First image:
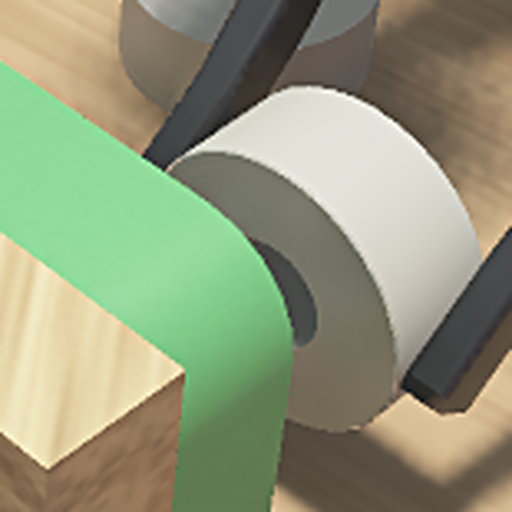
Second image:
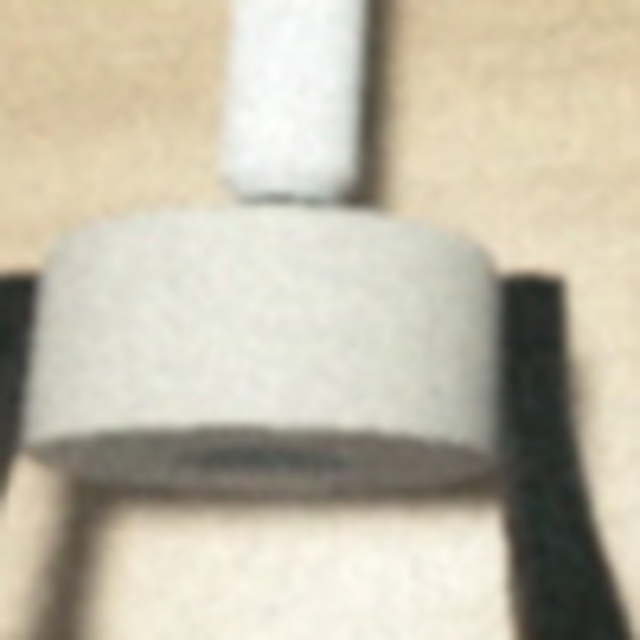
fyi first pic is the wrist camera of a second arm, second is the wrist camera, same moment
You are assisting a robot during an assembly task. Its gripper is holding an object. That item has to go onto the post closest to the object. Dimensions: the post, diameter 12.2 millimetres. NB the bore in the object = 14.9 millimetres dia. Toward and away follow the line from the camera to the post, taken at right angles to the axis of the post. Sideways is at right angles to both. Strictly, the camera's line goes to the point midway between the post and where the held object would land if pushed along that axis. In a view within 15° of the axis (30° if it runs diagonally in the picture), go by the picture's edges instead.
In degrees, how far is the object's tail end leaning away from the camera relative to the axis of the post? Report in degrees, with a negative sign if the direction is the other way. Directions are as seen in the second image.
-0.8
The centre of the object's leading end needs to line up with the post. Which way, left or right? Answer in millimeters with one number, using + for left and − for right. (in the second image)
-0.5
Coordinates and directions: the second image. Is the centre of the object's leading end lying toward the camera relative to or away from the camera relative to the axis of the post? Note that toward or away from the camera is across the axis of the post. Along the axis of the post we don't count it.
toward
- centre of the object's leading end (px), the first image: [269, 293]
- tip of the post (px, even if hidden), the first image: [231, 345]
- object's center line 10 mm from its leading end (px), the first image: [324, 252]
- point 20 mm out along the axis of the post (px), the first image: [343, 264]
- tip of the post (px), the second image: [285, 204]
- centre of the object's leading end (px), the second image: [275, 262]
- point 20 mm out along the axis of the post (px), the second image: [268, 444]
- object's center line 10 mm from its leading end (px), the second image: [267, 385]
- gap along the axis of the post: 6.0 mm
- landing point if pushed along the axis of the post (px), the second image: [280, 191]
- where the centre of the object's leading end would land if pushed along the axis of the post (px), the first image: [234, 318]
